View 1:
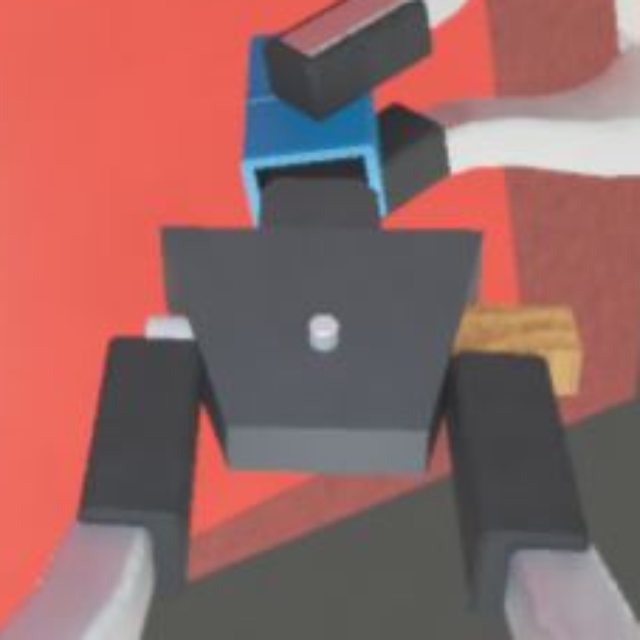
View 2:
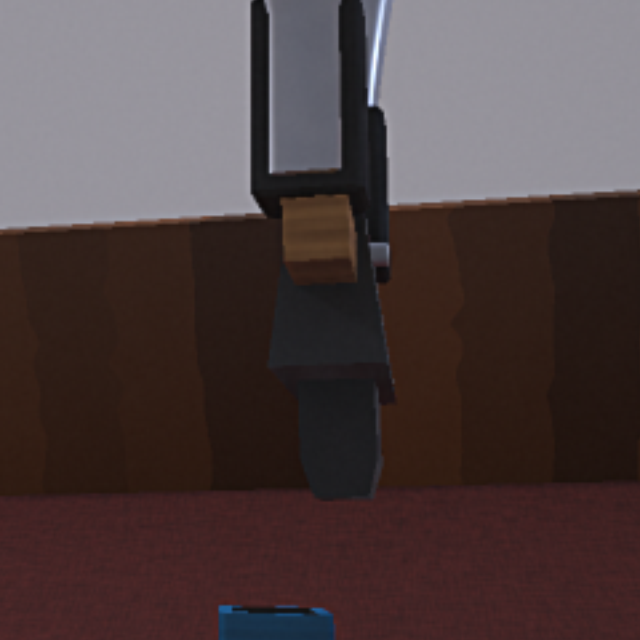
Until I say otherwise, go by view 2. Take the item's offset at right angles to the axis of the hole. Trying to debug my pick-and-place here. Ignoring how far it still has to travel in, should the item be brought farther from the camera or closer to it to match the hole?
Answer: Farther
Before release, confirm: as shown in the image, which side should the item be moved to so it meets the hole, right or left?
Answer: Left
